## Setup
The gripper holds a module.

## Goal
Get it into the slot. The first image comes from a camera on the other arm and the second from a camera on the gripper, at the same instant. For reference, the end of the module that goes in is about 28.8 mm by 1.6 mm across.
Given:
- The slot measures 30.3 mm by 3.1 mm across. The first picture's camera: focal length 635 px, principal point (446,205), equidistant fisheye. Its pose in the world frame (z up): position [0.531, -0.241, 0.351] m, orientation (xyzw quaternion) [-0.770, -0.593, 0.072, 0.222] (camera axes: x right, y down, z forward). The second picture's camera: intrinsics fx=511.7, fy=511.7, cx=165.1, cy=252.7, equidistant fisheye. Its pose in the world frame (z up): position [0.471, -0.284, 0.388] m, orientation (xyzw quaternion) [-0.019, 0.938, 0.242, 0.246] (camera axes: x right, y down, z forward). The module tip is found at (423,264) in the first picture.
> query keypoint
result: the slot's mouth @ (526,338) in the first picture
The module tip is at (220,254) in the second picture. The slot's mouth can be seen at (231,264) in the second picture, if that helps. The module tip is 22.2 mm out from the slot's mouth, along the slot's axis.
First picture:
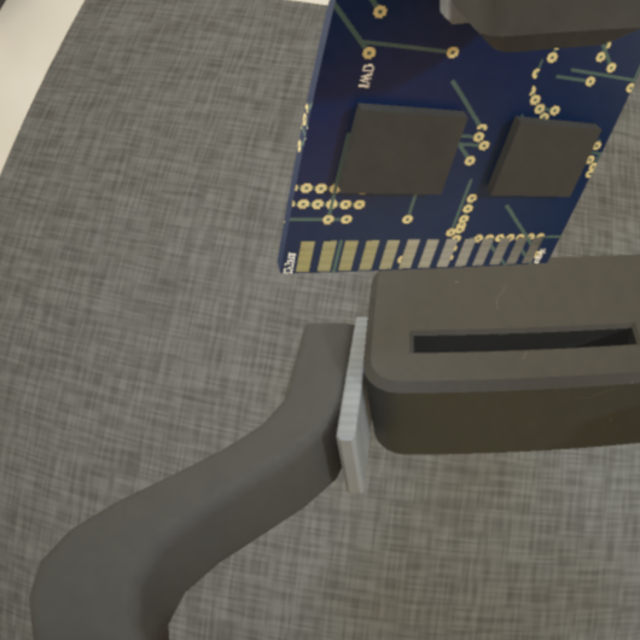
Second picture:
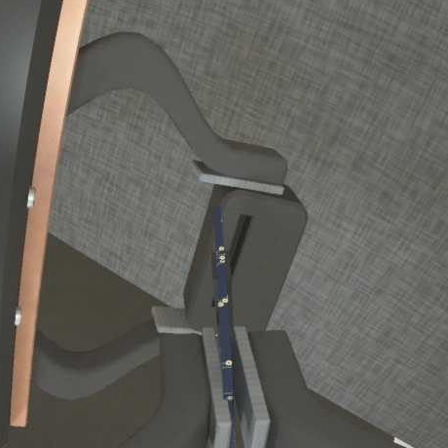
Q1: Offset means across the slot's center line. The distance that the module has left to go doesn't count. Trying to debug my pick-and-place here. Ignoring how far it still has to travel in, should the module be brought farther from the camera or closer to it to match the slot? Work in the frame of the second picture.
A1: Farther
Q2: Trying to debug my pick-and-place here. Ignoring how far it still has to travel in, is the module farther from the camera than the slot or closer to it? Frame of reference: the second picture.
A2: Closer
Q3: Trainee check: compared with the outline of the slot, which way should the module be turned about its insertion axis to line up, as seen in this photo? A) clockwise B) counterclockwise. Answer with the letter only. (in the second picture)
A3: A
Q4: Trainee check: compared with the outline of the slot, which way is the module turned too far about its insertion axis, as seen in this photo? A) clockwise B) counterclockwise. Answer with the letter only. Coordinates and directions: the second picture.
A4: B
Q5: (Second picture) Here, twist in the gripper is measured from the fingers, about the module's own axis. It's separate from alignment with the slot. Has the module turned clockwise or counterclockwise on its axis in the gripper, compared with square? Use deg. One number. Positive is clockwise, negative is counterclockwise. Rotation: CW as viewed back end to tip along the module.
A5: -8
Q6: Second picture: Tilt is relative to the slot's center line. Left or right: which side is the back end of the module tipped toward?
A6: Left
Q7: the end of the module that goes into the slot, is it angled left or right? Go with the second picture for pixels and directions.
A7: right
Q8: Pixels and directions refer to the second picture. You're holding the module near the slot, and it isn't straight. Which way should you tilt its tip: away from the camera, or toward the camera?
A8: away
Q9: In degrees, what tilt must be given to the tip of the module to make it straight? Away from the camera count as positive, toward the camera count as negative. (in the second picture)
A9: +15°
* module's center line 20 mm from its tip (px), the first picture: (488,84)
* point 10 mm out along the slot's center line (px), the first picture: (532,284)
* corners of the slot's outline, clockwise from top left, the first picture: (413,333), (632,325), (637,341), (413,350)
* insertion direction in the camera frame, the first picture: [0.01, 0.81, 0.58]
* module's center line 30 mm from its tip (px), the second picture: (227,365)
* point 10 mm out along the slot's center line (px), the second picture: (236,282)
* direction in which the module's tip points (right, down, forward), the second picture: [0.03, -0.70, 0.71]
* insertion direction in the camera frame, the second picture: [-0.03, -0.46, 0.89]
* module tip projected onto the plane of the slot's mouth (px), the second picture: (210,216)
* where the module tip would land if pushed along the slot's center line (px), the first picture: (429,400)
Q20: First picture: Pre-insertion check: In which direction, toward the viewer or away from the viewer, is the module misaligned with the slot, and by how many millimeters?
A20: Toward the viewer, 11.0 mm
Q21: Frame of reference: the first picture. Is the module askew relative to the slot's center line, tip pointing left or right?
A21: left
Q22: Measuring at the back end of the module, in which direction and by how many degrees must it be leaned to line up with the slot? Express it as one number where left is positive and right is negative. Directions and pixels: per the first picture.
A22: +17°
